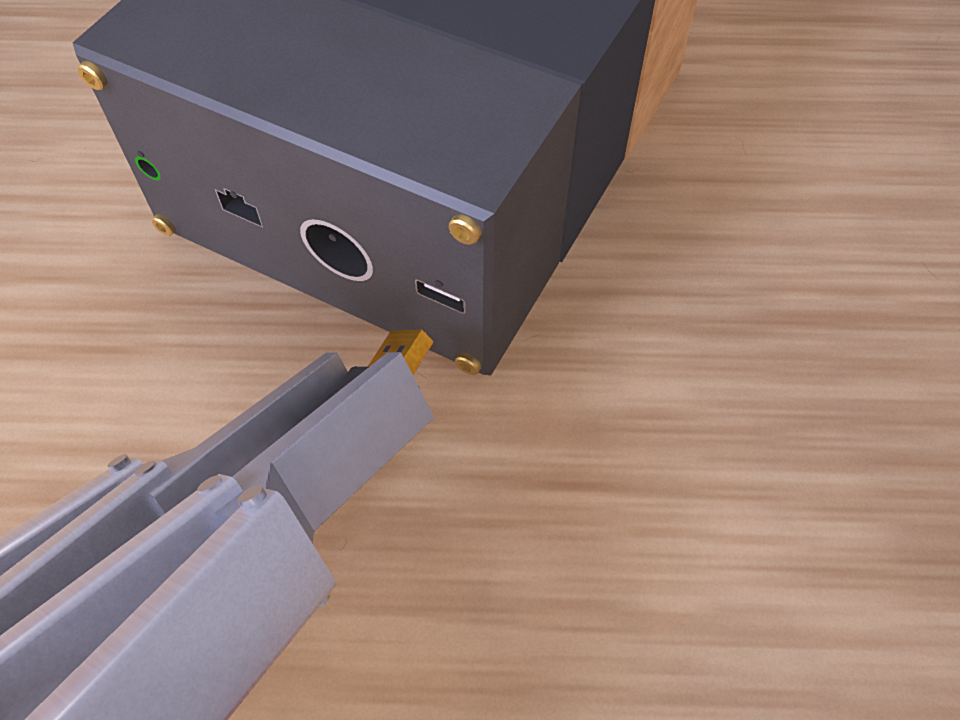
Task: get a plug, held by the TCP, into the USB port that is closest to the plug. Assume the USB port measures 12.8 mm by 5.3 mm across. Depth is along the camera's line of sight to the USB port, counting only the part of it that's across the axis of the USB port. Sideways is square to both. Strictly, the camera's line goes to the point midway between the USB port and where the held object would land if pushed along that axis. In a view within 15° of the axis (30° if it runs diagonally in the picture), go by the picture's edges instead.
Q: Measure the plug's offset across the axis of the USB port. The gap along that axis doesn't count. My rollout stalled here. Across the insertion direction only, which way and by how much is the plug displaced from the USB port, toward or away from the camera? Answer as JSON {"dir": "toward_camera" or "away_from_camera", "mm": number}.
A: {"dir": "toward_camera", "mm": 0.9}

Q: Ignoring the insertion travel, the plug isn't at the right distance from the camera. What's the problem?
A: It's too close to the camera.

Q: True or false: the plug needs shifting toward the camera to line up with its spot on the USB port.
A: False

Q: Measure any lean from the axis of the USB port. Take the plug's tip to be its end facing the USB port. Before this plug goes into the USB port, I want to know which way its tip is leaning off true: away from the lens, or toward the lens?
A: Toward the lens

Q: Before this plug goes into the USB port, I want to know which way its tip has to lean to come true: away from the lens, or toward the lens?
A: Away from the lens

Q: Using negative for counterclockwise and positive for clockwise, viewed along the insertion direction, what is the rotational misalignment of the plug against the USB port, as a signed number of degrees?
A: -39°

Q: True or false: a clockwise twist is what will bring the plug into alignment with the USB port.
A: True

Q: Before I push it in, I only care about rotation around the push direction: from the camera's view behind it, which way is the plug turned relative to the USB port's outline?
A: Counterclockwise
